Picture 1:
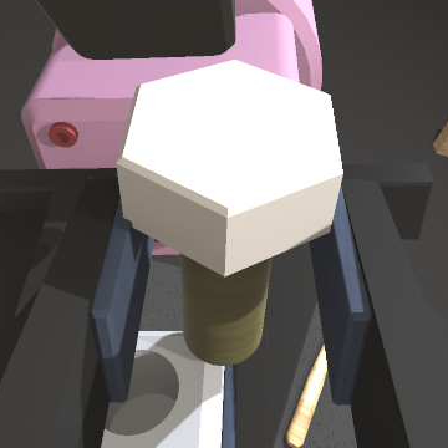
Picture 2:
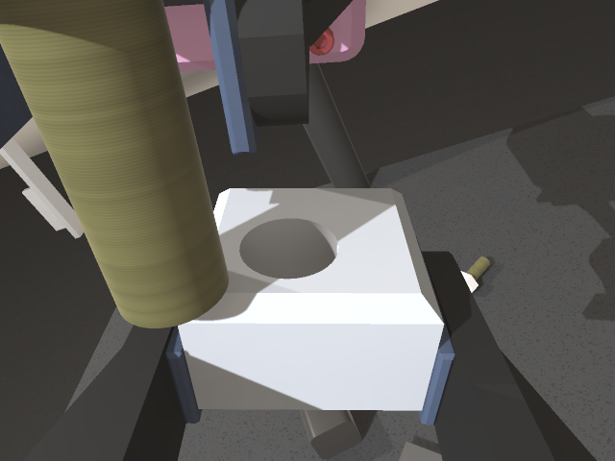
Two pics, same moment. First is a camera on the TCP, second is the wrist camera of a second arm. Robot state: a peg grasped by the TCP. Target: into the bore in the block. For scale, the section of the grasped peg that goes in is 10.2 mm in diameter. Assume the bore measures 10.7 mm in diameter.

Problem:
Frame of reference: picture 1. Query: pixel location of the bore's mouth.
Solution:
(134, 390)

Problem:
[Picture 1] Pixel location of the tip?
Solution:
(222, 330)

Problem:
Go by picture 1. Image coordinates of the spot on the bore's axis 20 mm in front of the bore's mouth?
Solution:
(102, 288)

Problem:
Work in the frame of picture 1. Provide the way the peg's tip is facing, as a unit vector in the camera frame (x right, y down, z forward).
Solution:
[-0.04, 0.74, 0.67]

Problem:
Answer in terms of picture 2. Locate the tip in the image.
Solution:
(175, 291)

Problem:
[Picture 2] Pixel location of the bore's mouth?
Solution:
(289, 245)

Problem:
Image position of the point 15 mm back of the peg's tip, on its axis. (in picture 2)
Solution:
(125, 140)

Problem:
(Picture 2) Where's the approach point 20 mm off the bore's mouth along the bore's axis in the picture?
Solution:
(282, 51)

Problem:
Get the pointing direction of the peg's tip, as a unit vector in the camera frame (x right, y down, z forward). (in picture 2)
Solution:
[0.09, 0.83, 0.56]

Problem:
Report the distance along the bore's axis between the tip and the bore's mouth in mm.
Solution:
0.5 mm

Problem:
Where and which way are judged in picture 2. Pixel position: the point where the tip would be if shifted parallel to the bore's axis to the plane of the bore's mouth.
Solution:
(176, 295)

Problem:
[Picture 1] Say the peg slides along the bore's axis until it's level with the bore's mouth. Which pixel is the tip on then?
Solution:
(222, 332)

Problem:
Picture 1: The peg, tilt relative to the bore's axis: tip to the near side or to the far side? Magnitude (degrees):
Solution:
3 degrees to the far side

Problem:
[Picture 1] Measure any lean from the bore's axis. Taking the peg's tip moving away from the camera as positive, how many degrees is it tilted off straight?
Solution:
3°

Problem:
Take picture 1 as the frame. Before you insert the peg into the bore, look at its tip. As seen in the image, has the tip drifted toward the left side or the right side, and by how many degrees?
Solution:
The left side, 4 degrees

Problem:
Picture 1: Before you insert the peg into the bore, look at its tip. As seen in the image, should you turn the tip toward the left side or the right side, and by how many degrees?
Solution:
The right side, 4 degrees

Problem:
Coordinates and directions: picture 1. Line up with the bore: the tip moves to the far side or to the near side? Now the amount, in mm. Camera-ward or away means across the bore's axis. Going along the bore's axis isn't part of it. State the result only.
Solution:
4.7 mm to the near side

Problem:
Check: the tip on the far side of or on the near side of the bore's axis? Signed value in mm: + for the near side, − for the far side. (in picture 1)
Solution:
-4.7

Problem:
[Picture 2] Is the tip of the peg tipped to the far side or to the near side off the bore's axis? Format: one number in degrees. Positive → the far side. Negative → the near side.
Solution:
-3

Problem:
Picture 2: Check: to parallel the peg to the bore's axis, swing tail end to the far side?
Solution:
No
